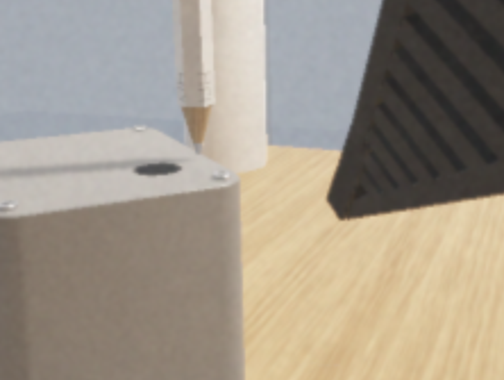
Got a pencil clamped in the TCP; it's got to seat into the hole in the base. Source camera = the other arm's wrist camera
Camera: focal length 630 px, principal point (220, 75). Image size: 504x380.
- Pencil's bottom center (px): (198, 154)
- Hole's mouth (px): (157, 169)
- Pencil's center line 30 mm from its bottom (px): (193, 46)
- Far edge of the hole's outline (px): (158, 163)
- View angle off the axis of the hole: 75.9°
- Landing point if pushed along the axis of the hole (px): (198, 159)
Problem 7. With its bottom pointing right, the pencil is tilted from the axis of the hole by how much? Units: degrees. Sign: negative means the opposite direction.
0.8
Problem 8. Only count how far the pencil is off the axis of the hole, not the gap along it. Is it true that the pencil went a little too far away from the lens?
Yes
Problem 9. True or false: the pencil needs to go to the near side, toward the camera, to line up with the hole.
True
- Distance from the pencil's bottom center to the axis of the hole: 14.5 mm
